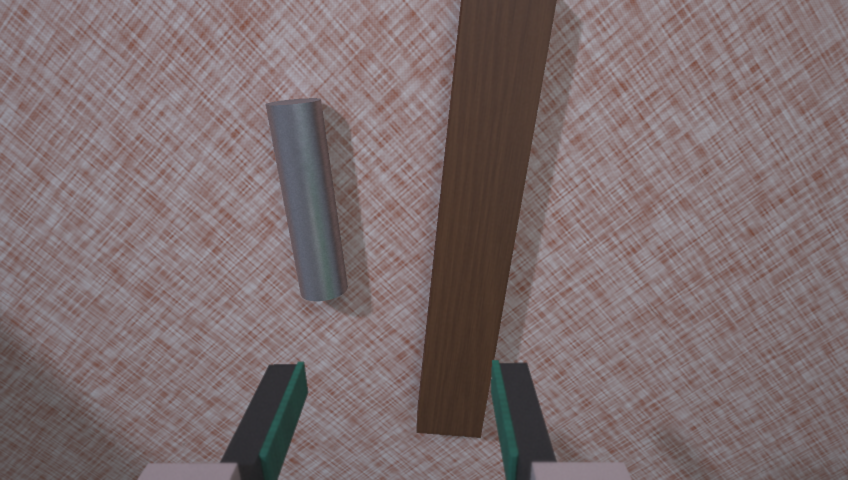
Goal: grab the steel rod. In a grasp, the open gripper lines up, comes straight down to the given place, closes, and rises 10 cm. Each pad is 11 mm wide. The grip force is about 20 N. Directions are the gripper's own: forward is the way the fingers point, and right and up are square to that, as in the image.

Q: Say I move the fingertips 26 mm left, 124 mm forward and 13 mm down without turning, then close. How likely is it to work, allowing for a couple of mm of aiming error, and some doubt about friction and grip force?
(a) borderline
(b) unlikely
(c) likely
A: b

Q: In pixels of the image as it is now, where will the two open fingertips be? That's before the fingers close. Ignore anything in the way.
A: (316, 247) and (413, 246)

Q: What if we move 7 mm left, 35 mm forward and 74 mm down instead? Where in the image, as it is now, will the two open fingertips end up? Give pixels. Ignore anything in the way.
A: (330, 472) and (457, 471)

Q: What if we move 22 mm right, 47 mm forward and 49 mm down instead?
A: (400, 402) and (527, 401)

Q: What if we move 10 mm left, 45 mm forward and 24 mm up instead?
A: (301, 235) and (449, 234)

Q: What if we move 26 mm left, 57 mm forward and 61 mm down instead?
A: (293, 409) and (411, 409)

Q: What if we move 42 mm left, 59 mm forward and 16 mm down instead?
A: (243, 316) and (368, 315)

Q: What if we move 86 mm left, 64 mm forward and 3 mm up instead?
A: (130, 269) and (257, 267)

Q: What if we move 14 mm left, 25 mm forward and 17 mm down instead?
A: (287, 371) and (438, 370)
